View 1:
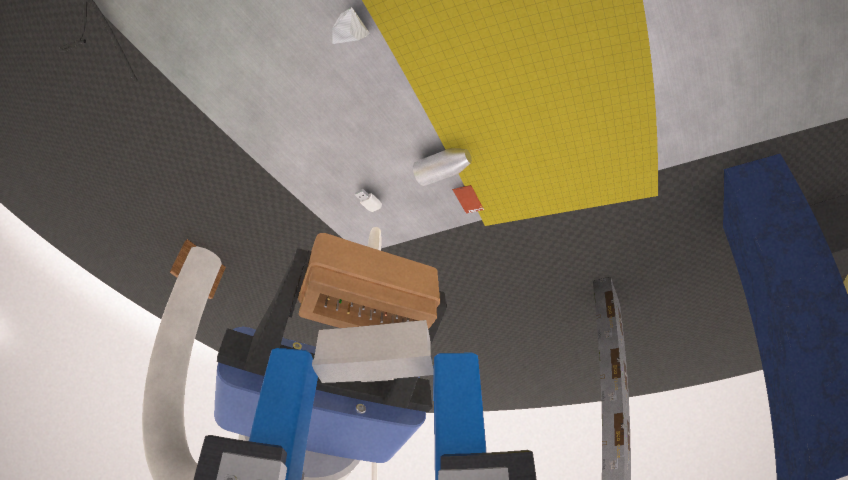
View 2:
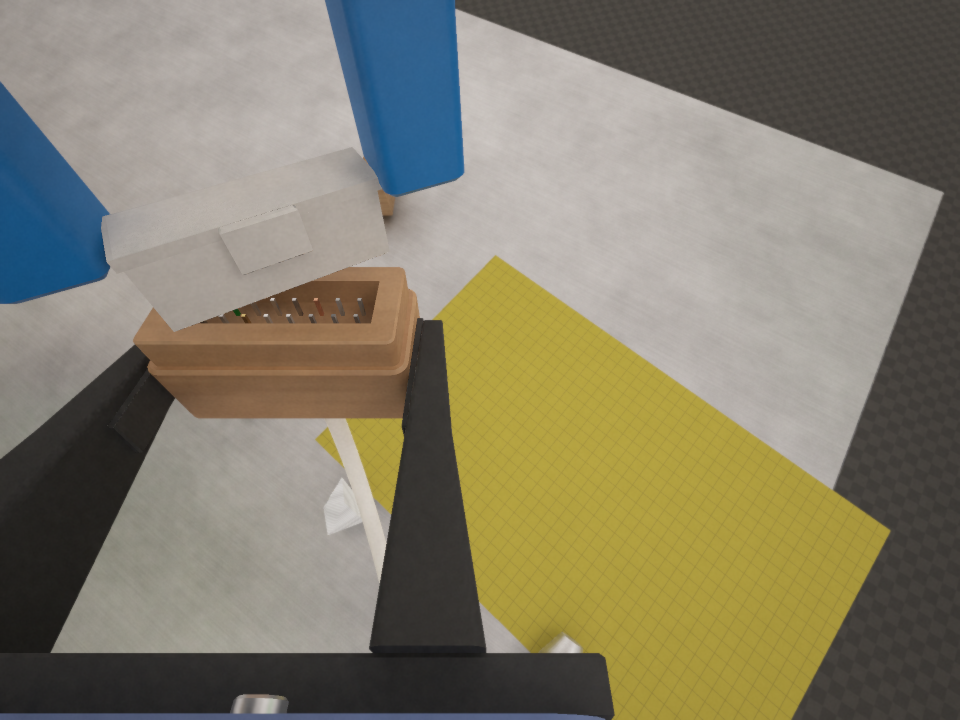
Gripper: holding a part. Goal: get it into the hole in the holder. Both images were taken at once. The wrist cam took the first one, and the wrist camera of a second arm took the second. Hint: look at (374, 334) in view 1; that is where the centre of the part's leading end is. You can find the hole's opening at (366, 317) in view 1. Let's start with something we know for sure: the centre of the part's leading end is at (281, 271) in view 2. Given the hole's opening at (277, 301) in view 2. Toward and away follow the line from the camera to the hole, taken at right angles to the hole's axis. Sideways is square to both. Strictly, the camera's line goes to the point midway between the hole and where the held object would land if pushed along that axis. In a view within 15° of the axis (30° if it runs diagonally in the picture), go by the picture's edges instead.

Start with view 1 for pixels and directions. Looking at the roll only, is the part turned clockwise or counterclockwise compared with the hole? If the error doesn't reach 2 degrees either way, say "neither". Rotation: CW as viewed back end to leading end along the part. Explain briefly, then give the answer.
Across its leading end, its midline runs from (323, 338) to (428, 329)
Matched to the hole, that would run from (322, 320) to (423, 346)
So it's rolled about 32° counterclockwise
Answer: counterclockwise
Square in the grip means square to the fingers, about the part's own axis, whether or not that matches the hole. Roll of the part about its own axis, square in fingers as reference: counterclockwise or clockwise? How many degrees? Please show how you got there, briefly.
Across its leading end, its midline runs from (323, 338) to (428, 329)
Square in the fingers, that would run from (322, 334) to (428, 333)
So it's rolled about 7° counterclockwise
Answer: counterclockwise, 7 degrees
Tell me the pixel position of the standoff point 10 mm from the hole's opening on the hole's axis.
(365, 340)
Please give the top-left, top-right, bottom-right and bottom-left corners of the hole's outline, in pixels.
(320, 293), (421, 321), (408, 338), (312, 312)
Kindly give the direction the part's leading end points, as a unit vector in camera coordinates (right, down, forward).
[-0.04, -0.63, 0.77]
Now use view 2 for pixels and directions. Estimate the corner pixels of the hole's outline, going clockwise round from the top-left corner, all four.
(191, 281), (379, 281), (370, 323), (166, 323)
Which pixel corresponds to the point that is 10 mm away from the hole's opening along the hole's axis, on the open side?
(255, 259)
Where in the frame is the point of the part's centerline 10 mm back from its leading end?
(258, 222)
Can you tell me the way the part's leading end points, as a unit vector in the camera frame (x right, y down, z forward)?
[0.00, 0.61, 0.79]
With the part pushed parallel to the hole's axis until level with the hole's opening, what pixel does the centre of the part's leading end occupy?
(294, 300)
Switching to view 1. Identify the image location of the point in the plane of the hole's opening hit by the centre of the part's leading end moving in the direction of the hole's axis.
(375, 319)
